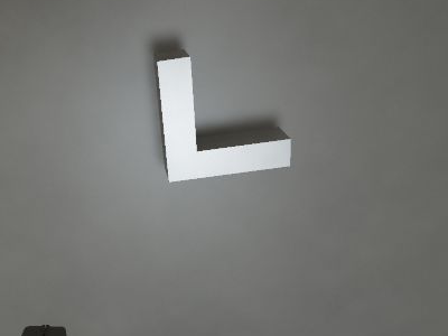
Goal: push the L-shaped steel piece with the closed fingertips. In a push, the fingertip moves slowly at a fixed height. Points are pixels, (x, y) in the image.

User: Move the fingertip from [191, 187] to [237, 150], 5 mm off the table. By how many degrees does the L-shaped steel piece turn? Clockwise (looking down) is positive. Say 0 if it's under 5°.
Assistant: -16
